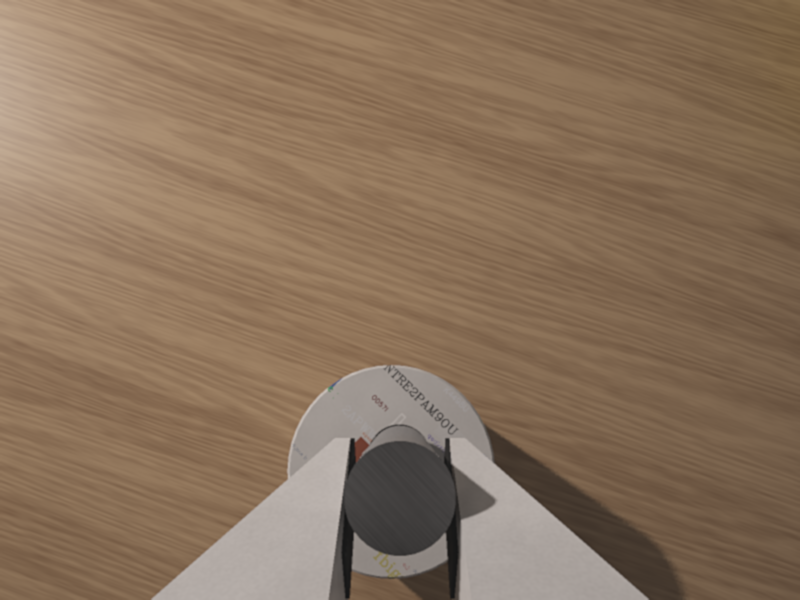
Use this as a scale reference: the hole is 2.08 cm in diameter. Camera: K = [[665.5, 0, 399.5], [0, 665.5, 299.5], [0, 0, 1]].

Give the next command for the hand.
Tilt the gripped cylinder's tail end 2 deg up in the image, pivoting on its tip. Then guide it straight in.
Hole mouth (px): [399, 456]
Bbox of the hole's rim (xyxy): [367, 424, 430, 489]
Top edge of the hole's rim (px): [399, 424]
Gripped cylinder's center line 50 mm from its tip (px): [400, 473]
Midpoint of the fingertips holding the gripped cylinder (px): [400, 461]
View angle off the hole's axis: 2 deg
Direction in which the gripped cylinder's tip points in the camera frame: [0.00, 0.16, 0.99]
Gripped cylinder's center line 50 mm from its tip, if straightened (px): [401, 465]
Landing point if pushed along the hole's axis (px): [399, 456]
